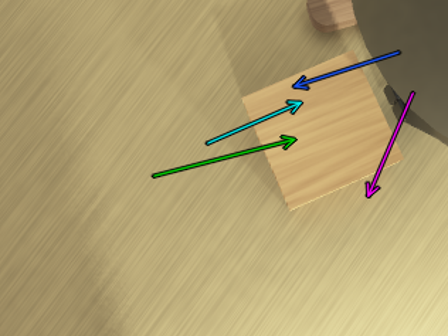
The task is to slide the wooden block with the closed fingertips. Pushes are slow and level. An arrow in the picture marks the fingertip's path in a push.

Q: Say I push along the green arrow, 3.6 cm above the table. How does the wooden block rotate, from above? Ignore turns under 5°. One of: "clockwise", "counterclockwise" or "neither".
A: neither

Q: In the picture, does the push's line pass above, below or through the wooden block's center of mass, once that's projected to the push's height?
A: Through it
